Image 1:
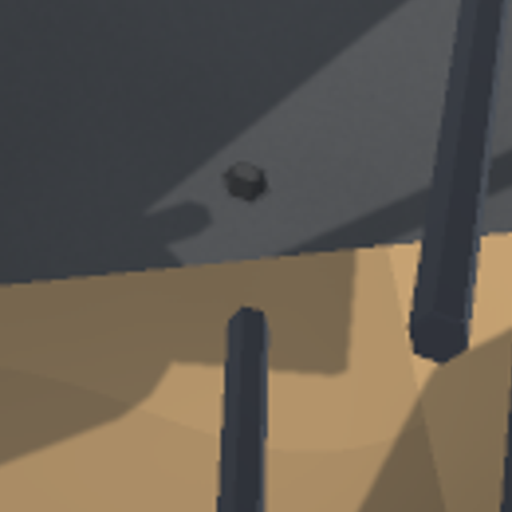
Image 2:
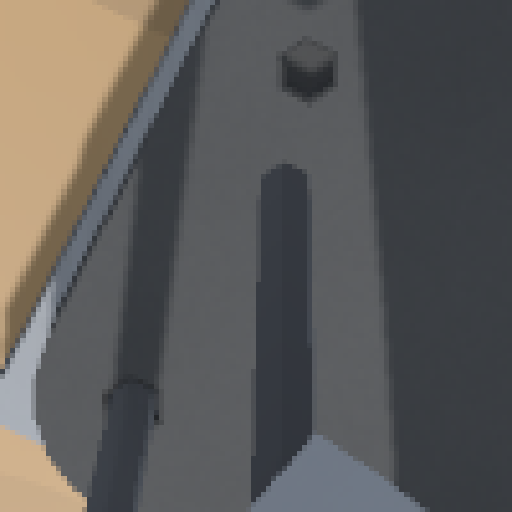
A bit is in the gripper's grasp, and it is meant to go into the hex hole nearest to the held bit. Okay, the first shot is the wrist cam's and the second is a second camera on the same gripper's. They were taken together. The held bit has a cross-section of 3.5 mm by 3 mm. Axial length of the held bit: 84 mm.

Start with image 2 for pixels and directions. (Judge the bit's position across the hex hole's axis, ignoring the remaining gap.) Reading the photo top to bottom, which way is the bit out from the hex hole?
Toward the bottom

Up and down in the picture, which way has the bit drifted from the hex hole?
Down

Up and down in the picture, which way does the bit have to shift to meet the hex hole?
Up

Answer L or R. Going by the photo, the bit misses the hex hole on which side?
L

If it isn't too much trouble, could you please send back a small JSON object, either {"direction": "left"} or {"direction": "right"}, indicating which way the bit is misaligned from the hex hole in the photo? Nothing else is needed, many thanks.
{"direction": "left"}

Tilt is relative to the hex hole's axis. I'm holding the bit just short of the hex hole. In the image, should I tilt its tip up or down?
Down

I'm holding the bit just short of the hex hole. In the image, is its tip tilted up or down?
Up
